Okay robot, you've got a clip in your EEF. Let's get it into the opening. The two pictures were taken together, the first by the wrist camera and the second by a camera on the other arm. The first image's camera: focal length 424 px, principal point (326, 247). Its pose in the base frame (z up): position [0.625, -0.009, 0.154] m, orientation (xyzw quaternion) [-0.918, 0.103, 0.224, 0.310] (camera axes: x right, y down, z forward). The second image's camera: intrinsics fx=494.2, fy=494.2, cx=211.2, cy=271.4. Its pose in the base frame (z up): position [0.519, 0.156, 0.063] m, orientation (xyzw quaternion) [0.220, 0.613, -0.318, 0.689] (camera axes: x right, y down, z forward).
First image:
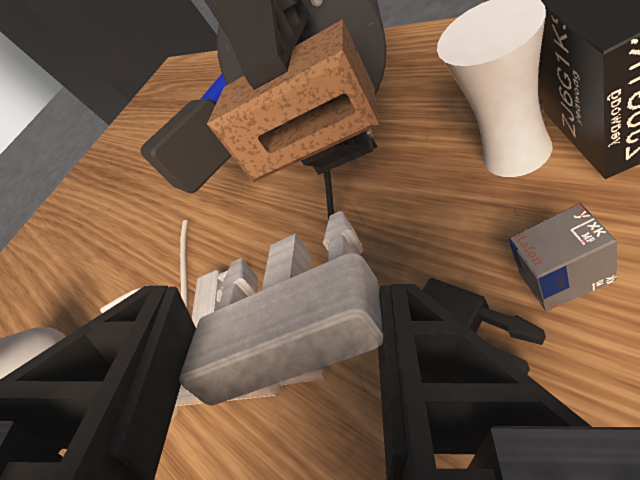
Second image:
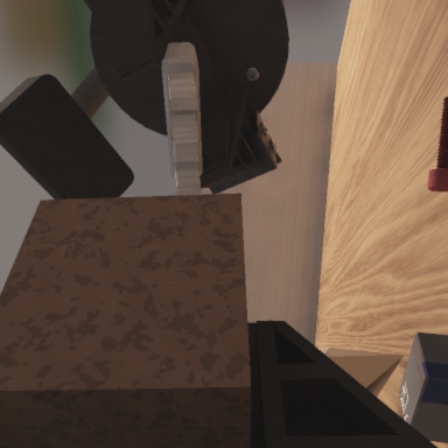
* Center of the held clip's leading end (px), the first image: (291, 248)
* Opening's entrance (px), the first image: (305, 125)
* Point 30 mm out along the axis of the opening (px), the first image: (298, 180)
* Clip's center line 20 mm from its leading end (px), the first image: (282, 315)
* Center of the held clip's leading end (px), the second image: (186, 152)
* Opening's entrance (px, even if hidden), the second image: (173, 324)
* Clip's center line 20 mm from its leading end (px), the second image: (183, 119)
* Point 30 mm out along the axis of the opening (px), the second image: (182, 215)
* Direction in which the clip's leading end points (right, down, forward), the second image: [0.09, 0.65, -0.75]
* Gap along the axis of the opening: 57.1 mm
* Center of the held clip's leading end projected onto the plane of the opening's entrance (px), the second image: (171, 326)
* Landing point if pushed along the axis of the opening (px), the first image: (306, 122)
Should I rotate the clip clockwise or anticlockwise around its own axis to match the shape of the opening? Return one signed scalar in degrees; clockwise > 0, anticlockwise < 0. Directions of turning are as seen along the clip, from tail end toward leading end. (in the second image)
2
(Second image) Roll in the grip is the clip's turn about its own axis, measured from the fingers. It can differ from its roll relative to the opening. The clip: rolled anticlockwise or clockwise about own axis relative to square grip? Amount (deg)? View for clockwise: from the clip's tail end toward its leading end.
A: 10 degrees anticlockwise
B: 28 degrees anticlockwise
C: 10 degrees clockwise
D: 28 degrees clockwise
B
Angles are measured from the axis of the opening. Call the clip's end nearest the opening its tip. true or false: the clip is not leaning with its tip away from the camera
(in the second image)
true
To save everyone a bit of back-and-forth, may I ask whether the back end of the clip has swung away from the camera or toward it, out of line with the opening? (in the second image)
Away
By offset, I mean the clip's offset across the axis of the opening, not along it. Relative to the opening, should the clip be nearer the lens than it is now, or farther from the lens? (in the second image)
Nearer
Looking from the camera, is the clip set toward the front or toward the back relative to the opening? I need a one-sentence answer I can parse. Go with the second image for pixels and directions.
It is set toward the back.
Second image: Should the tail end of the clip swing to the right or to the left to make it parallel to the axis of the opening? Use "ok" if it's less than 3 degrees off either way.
Right
